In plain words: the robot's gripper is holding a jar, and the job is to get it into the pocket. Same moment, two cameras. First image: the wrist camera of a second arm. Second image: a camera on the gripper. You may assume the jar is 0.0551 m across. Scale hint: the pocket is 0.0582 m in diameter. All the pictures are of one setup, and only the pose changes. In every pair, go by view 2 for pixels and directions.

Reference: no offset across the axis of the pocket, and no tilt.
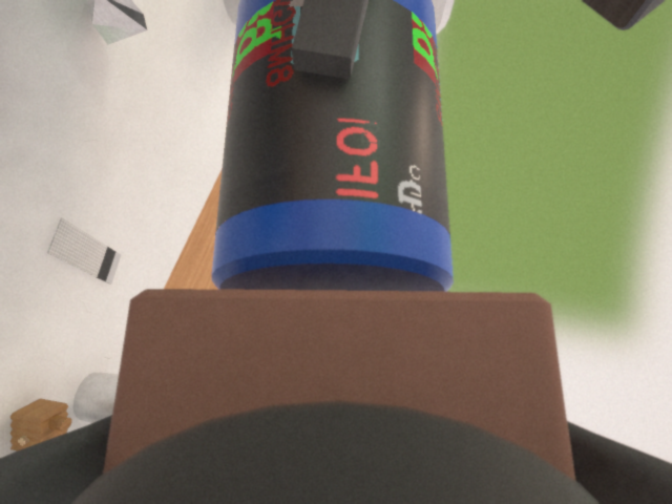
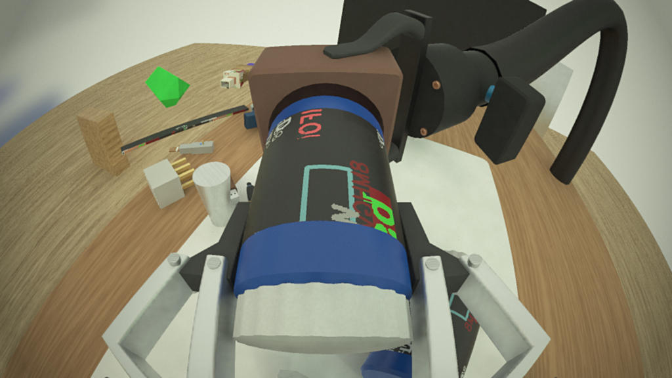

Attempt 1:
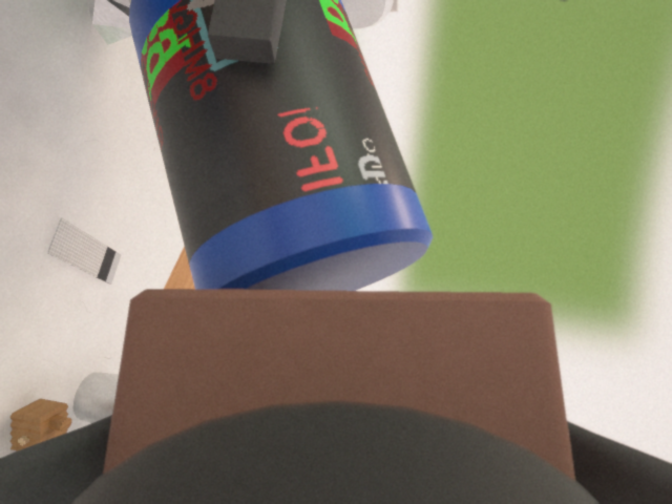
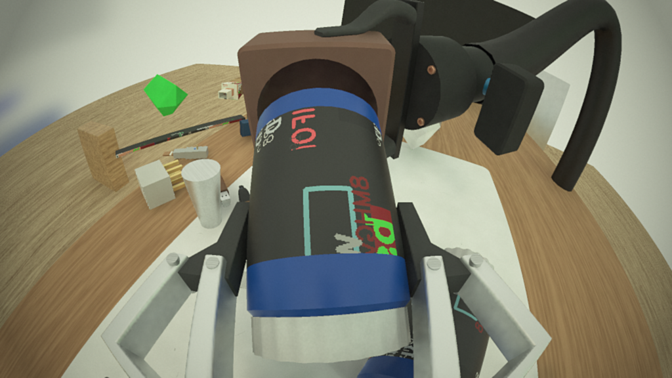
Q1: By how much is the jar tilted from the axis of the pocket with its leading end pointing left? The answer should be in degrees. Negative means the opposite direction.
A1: 6
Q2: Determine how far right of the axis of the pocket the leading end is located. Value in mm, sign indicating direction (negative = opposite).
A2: 1
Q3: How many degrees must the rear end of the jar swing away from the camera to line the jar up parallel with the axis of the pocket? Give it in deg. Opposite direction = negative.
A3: -18
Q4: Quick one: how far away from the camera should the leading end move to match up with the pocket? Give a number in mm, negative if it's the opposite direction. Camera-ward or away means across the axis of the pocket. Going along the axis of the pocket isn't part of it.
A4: -2
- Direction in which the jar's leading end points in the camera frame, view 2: [-0.08, -0.89, 0.45]
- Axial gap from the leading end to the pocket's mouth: 9 mm
